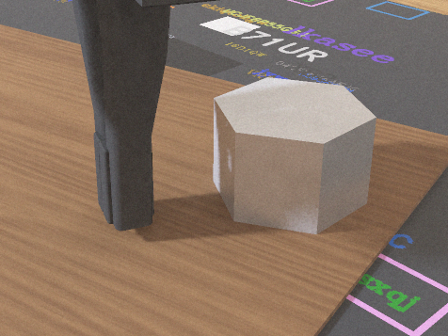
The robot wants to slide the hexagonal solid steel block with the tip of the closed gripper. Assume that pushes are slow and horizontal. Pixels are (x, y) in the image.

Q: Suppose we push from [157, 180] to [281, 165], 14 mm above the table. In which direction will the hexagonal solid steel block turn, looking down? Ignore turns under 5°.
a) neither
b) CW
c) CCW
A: c
